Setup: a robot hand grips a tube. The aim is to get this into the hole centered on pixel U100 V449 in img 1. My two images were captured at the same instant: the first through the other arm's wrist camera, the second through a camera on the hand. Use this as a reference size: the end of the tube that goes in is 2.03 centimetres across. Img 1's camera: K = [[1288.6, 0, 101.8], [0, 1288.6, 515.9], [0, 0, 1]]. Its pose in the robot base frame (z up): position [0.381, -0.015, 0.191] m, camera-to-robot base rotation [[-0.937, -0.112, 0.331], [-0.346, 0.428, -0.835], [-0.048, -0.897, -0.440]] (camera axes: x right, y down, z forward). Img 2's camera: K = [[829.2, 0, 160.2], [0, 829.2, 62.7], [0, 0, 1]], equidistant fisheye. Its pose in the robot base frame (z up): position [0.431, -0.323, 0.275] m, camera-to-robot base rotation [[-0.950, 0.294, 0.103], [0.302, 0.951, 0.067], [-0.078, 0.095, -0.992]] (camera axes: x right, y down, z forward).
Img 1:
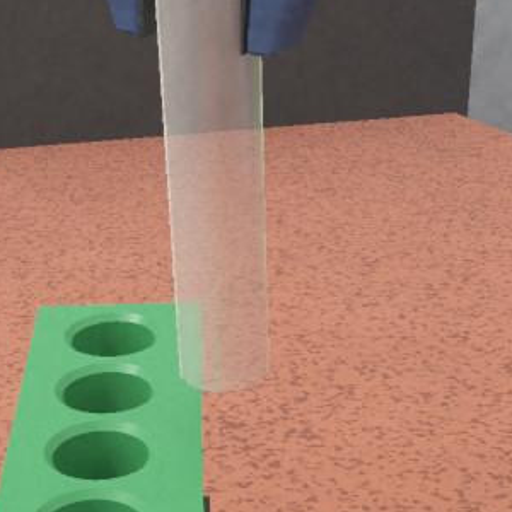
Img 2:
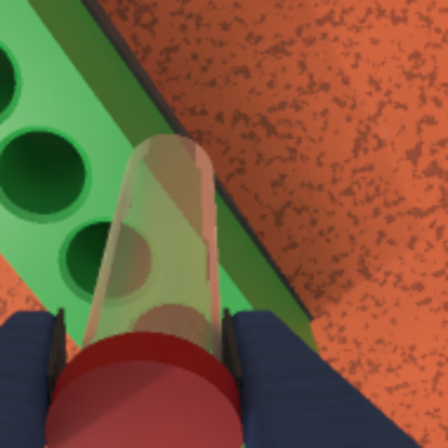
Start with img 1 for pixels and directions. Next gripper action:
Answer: Swing the tube's tail end 2 degrees to the right, pivoting on its leading end. Move the tube 29 mm to the left and 14 mm toward the viewer. Then push it straight in.
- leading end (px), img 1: [224, 374]
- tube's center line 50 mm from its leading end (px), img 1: [214, 159]
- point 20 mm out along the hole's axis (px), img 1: [94, 370]
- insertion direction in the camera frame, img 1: [0.06, 0.82, 0.57]
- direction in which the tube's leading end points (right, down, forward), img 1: [0.09, 0.84, 0.54]
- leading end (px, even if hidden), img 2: [169, 174]
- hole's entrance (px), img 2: [108, 263]
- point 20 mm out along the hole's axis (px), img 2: [103, 301]
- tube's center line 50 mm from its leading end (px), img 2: [160, 271]
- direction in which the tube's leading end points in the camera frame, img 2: [0.04, -0.21, 0.98]
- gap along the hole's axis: 10 mm
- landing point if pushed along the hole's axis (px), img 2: [168, 159]
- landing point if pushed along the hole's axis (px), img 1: [224, 414]
